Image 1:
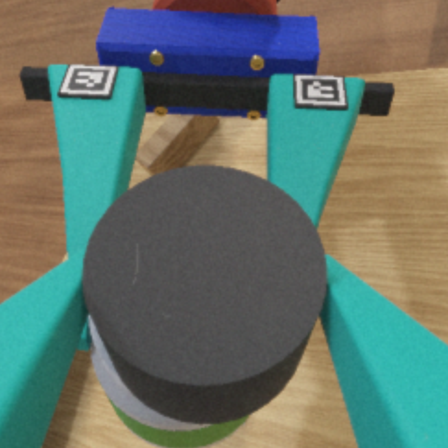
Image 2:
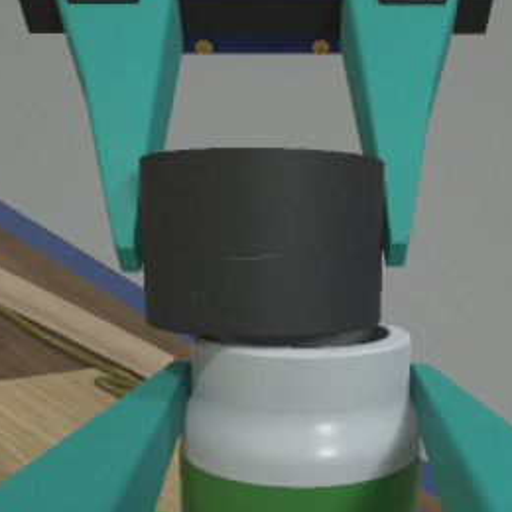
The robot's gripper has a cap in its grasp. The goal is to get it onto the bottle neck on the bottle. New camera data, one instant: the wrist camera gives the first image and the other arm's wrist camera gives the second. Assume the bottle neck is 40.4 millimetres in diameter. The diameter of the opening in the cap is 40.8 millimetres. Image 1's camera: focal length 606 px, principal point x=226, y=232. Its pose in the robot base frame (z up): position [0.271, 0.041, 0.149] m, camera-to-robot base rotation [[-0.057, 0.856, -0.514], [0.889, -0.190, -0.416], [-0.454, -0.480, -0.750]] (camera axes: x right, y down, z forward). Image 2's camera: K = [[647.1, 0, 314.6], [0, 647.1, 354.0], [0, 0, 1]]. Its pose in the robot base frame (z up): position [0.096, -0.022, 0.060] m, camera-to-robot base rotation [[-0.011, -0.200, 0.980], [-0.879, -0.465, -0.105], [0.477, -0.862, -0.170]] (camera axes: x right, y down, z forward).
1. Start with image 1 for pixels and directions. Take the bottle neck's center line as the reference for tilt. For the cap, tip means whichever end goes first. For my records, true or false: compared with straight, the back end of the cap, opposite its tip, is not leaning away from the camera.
True
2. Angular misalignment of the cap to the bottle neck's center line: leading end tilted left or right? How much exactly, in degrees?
0°
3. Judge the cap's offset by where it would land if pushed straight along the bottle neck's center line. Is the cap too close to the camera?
Yes.
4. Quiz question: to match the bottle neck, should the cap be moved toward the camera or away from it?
Away from it
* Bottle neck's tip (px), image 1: x=177, y=305
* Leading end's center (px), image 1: x=206, y=322
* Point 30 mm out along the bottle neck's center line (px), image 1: x=168, y=238
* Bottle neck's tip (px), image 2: x=301, y=330
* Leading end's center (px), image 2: x=264, y=319
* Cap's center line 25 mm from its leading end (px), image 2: x=263, y=185
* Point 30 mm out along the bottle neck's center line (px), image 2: x=302, y=162
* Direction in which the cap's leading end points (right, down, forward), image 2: [0.00, 0.98, 0.18]
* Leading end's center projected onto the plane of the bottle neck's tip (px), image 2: x=264, y=326
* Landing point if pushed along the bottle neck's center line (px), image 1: x=206, y=325
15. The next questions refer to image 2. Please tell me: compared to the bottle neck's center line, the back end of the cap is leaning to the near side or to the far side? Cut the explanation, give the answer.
Far side
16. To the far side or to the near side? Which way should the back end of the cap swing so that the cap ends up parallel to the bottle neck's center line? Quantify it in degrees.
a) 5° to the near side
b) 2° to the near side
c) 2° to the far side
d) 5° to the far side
b
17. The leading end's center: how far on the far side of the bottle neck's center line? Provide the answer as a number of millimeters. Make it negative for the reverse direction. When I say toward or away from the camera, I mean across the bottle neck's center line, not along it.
5
